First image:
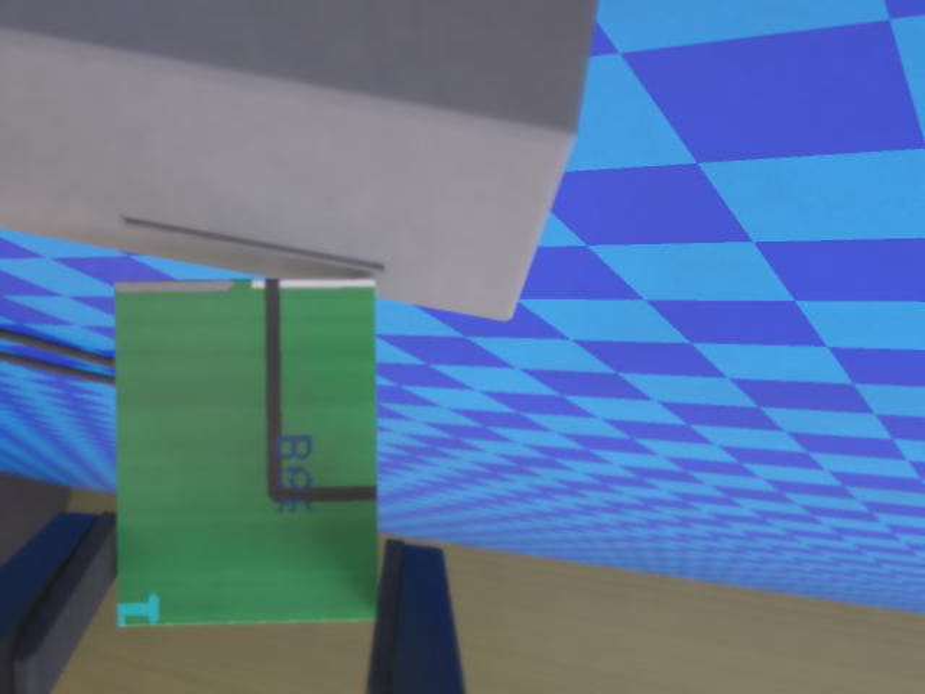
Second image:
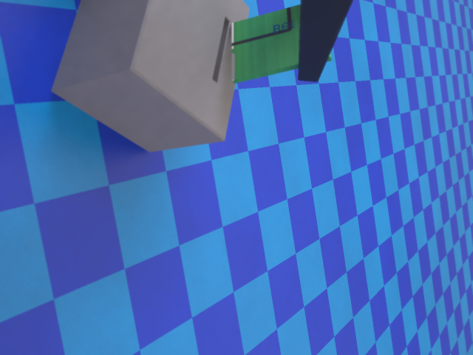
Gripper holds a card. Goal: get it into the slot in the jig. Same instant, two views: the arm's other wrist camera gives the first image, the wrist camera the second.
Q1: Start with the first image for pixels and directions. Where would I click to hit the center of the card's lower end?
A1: (246,279)
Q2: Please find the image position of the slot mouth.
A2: (251,244)
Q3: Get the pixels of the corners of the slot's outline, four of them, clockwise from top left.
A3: (116,215), (381,264), (382,273), (124,225)
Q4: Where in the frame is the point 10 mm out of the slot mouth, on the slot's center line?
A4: (226,348)
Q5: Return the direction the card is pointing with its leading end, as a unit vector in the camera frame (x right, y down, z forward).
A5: [-0.01, -1.00, 0.00]
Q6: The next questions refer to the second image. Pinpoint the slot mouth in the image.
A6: (221,49)
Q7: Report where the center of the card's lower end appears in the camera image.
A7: (232,52)
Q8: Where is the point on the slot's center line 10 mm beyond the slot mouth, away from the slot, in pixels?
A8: (246,42)
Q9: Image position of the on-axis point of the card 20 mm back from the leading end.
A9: (290,37)
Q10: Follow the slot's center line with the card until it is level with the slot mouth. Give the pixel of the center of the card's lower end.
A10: (226,54)
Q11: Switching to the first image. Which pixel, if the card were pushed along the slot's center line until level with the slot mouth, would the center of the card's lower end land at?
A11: (253,253)
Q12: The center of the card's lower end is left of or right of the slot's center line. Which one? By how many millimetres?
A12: 0 mm
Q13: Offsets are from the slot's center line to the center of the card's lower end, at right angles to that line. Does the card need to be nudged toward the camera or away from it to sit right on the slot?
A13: Toward it
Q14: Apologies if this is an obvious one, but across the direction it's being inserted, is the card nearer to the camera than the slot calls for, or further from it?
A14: further
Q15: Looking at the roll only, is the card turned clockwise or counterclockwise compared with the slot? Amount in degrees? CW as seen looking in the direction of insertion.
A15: Clockwise, 1°
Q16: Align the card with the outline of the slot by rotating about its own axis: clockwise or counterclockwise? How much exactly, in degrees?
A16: Counterclockwise, 1°
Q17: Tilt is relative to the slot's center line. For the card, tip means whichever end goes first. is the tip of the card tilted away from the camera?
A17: no
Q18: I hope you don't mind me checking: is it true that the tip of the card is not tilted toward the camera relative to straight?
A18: No
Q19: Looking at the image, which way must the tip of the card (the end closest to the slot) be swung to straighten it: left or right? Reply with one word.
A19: right
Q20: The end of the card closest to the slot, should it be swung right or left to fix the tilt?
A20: It should be swung right.
